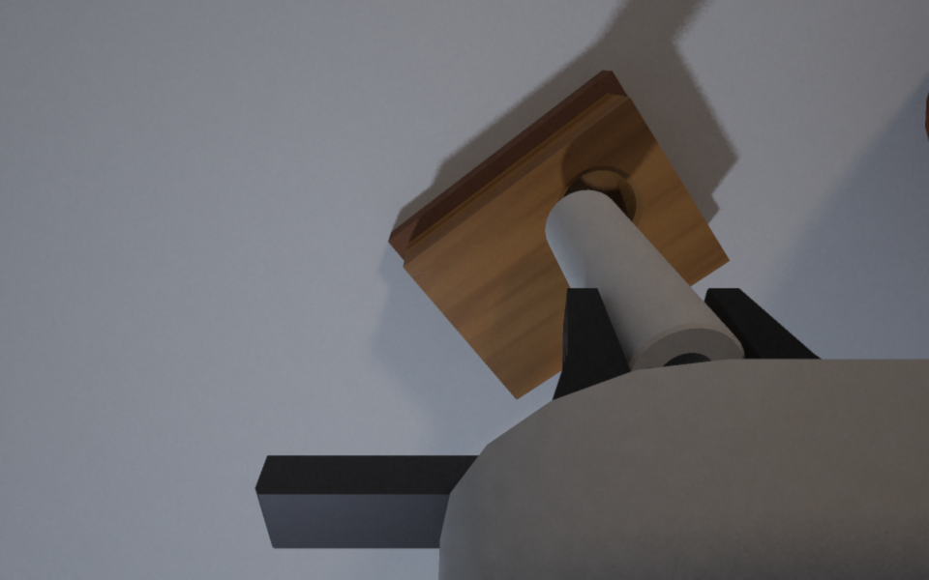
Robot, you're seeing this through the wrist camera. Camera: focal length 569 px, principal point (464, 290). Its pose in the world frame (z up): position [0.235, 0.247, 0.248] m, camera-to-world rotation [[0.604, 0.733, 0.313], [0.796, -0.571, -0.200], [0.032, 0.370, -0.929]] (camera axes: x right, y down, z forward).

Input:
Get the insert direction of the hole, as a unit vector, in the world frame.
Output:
[0.00, 0.00, -1.00]
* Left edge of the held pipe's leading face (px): (545, 227)
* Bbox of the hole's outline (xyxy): [561, 171, 637, 246]
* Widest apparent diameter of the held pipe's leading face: 77 px
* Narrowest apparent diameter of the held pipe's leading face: 67 px
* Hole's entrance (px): (599, 209)
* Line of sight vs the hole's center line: 20 deg

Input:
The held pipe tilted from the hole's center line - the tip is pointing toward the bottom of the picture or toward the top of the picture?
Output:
Up
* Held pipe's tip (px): (582, 226)
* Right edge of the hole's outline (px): (637, 209)

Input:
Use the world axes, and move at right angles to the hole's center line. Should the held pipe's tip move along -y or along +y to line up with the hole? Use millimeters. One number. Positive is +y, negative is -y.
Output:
+7.4

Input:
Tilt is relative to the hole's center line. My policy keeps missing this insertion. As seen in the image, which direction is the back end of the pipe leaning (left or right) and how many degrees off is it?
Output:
Right, 2 degrees

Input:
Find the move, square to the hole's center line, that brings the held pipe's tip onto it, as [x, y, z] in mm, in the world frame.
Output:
[5.3, 7.4, 0.0]
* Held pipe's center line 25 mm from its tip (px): (609, 266)

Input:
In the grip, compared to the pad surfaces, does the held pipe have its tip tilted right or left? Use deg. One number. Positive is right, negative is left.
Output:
-4

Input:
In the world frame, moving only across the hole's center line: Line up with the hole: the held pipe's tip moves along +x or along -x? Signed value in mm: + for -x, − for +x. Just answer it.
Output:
-5.3
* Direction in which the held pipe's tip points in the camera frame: [-0.07, -0.47, 0.88]
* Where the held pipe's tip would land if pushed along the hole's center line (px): (569, 210)
